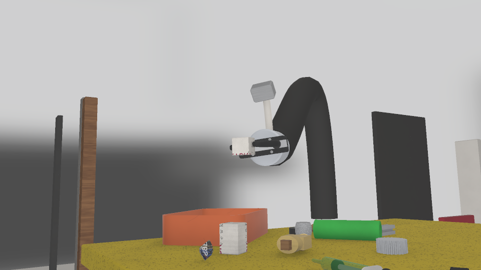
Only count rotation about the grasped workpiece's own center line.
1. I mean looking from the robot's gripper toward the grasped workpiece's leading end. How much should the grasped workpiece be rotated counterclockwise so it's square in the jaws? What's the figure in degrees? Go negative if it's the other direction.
-6
